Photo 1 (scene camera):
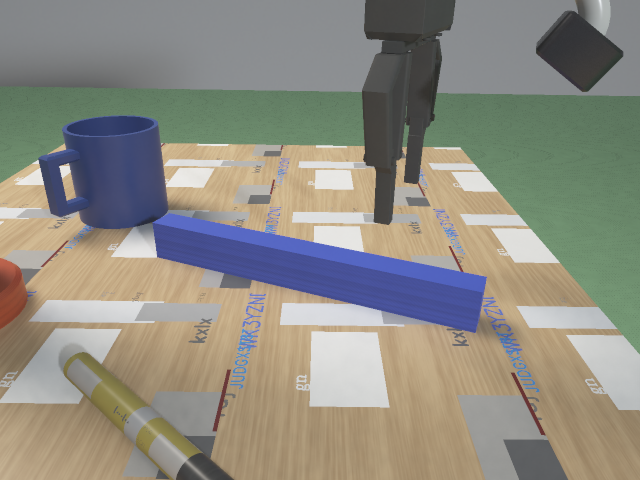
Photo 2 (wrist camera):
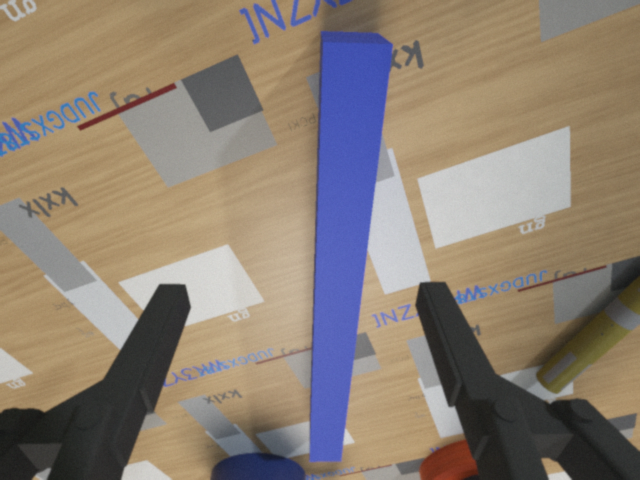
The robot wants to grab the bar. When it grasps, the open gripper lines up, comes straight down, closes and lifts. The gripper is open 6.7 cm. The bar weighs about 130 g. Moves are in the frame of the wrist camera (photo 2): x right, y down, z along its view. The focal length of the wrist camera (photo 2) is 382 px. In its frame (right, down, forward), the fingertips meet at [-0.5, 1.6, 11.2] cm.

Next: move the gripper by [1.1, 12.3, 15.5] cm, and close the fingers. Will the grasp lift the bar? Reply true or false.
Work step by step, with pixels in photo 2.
Open fingertips: [281, 439] and [376, 438]
Their height above the table: 1.1 cm
Way in: clear.
Between the pads: nothing. They close 0.3 cm to the side of it.
Answer: false
